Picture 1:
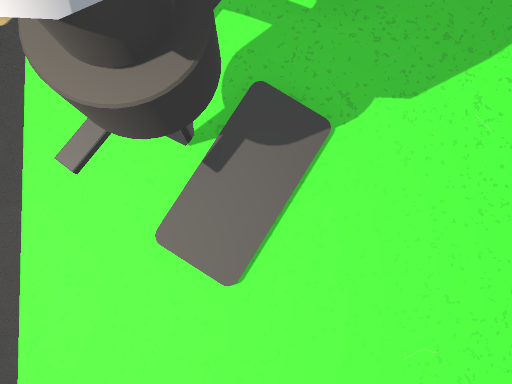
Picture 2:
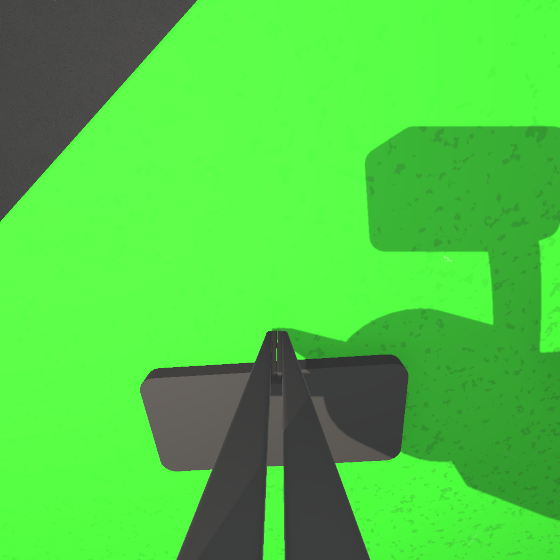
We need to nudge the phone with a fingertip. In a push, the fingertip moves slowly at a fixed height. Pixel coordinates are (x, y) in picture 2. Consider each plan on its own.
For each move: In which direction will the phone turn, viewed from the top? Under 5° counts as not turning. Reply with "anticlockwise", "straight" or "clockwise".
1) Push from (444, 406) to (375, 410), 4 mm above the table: straight
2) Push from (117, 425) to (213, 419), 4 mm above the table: straight
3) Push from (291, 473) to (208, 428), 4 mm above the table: clockwise
